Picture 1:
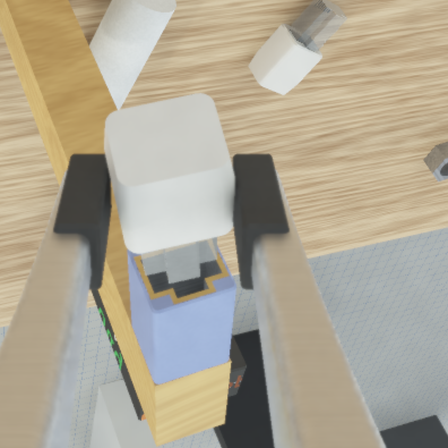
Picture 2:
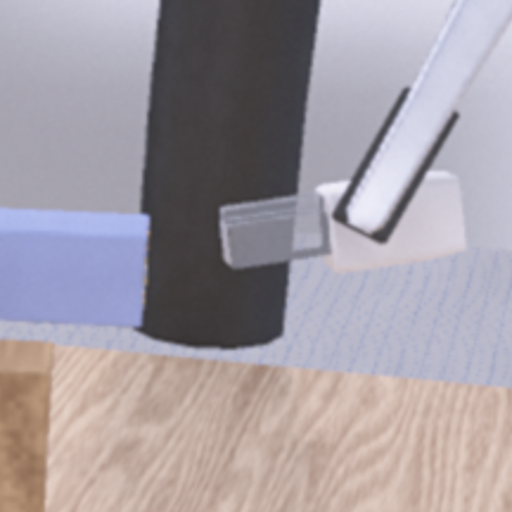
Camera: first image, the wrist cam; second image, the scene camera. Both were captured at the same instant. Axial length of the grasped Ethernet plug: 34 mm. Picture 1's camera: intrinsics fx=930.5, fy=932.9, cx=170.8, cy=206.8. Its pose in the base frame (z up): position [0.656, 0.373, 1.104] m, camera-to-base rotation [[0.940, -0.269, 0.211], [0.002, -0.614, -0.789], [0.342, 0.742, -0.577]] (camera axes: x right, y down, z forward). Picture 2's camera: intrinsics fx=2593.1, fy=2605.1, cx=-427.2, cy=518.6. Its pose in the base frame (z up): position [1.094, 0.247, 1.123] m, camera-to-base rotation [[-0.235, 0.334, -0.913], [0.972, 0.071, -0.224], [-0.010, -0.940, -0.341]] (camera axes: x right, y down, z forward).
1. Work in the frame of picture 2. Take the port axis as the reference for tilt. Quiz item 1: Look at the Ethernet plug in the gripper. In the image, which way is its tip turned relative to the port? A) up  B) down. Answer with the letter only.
B

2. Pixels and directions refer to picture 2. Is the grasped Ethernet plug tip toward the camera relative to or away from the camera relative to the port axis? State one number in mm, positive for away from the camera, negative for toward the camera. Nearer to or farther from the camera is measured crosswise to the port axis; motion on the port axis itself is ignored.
1.3

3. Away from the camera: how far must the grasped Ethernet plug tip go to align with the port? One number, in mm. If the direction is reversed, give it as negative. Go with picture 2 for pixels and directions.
-1.3

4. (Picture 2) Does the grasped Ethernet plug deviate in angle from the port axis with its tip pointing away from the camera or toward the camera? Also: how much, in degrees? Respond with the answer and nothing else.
Toward, 4°

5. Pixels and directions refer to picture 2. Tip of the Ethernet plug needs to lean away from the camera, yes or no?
Yes

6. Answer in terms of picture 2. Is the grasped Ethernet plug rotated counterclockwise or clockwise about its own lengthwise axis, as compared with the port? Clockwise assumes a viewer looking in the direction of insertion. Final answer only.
Clockwise

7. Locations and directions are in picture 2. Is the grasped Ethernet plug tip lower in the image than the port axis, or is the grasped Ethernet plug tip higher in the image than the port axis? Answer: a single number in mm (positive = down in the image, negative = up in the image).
-4.8

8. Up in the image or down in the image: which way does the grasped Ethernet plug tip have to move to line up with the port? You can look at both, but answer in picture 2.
Down
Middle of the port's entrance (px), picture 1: x=181, y=266
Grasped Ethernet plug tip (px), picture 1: x=177, y=249
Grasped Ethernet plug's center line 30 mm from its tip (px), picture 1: x=168, y=156
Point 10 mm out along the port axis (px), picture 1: x=181, y=232
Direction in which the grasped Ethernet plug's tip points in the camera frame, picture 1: [0.04, 0.44, 0.90]
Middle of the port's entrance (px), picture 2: x=145, y=271
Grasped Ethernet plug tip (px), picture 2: x=225, y=243
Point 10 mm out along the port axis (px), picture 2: x=210, y=274
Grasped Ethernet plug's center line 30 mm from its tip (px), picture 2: x=424, y=214
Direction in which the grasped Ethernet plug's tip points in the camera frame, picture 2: [-0.98, 0.13, 0.18]
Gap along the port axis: 12.0 mm
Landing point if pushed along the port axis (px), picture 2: x=147, y=240
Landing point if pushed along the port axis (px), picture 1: x=176, y=290
